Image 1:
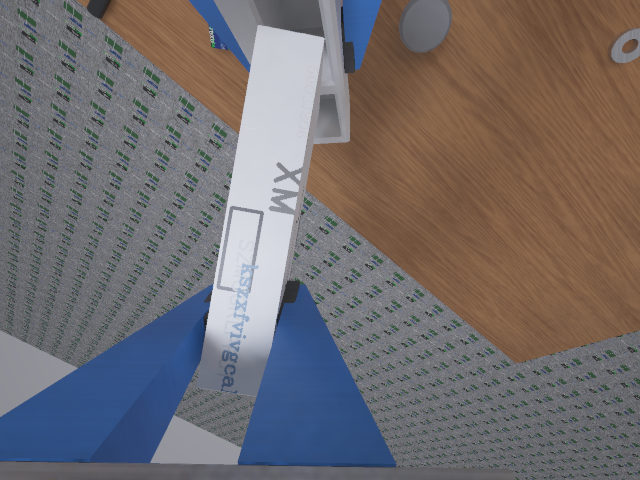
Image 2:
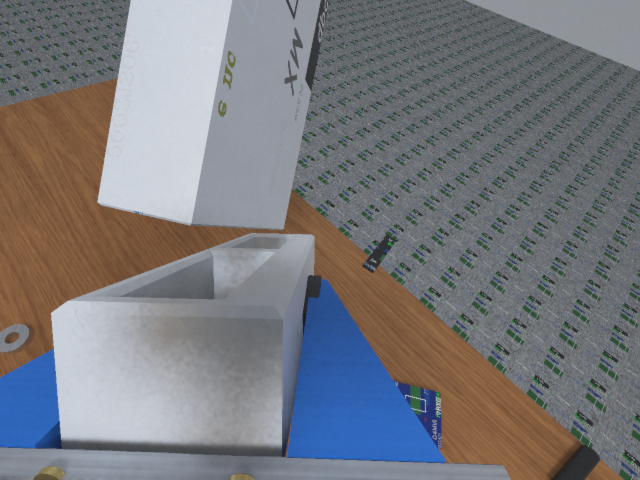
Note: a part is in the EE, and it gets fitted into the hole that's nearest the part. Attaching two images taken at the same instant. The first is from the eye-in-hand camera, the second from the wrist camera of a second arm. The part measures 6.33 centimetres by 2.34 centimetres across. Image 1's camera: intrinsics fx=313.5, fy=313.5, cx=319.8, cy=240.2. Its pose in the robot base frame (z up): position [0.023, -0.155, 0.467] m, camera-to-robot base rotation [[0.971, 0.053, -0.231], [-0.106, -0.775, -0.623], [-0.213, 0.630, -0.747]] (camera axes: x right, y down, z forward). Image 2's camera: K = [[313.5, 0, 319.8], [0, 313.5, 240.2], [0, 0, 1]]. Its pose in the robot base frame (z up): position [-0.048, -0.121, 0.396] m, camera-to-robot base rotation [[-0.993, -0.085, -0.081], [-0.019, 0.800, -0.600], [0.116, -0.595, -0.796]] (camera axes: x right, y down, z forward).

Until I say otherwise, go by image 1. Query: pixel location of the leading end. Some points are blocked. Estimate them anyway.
[295, 76]
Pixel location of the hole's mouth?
[298, 45]
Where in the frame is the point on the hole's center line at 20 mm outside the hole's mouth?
[298, 88]
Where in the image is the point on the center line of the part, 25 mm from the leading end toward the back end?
[286, 131]
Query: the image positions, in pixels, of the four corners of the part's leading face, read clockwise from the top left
[259, 24], [323, 36], [318, 109], [277, 101]
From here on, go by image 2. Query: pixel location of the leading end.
[217, 221]
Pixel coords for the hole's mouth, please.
[214, 266]
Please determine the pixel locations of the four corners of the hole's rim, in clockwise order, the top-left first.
[106, 294], [213, 251], [271, 252], [218, 296]
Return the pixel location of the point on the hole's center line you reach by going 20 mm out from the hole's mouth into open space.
[213, 203]
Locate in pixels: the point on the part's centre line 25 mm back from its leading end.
[232, 141]
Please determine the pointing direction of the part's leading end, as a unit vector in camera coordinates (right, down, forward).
[-0.20, 0.98, 0.06]
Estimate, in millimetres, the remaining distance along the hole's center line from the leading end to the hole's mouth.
14.6 mm
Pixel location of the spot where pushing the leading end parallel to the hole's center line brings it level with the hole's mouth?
[218, 266]
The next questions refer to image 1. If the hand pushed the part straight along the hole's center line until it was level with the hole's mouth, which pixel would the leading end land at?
[295, 45]
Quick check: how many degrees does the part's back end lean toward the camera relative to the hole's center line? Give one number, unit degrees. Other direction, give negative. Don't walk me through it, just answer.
-5
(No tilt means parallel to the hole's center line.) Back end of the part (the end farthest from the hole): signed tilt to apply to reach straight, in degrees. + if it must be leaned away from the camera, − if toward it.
-5°
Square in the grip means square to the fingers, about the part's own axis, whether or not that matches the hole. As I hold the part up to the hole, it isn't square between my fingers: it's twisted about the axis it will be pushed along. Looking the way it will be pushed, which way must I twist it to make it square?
Counterclockwise
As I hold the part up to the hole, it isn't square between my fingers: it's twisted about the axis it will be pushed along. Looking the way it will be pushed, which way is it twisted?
Clockwise
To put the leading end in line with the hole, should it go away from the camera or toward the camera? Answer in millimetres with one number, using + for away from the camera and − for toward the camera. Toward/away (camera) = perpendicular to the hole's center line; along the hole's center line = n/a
-0.2
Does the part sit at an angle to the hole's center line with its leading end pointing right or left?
right
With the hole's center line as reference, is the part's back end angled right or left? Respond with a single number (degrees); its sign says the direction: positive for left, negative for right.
10
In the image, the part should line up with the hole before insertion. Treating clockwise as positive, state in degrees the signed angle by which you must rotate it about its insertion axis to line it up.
-10°
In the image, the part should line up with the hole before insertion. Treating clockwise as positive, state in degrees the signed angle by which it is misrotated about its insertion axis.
+10°
